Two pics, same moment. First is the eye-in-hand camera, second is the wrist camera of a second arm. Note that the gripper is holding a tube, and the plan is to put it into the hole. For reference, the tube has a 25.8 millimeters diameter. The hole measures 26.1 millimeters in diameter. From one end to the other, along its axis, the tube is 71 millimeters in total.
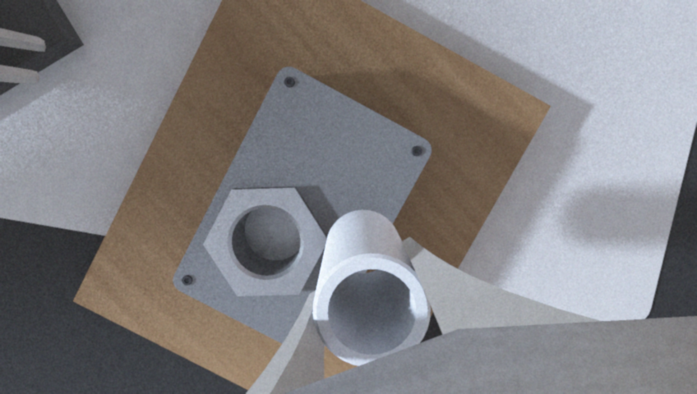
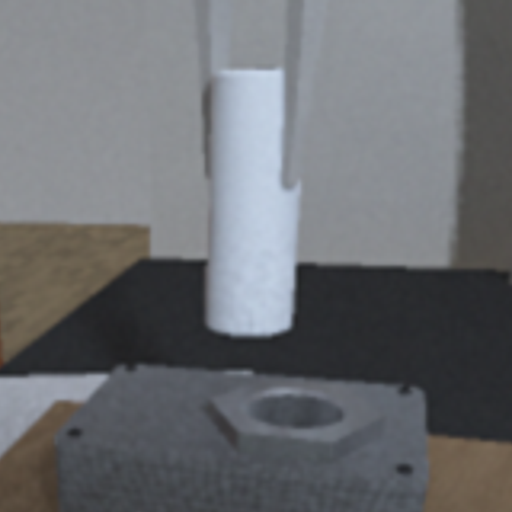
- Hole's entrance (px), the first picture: (265, 242)
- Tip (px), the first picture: (363, 246)
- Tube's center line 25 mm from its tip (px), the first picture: (365, 262)
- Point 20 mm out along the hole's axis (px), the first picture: (256, 254)
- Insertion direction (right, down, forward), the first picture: [0.00, -0.11, 0.99]
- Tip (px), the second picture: (248, 322)
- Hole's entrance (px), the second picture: (294, 407)
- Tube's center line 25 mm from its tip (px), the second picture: (251, 240)
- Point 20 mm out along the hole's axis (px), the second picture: (299, 337)
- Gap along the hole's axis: 1.38 cm
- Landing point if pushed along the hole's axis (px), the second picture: (246, 364)
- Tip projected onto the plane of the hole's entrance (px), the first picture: (362, 239)

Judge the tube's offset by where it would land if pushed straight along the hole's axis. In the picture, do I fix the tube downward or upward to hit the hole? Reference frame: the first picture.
Fix it downward in the picture.

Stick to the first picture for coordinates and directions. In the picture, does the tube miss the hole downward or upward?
It misses upward in the picture.

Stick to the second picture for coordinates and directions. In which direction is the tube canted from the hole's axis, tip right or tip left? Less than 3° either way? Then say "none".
none
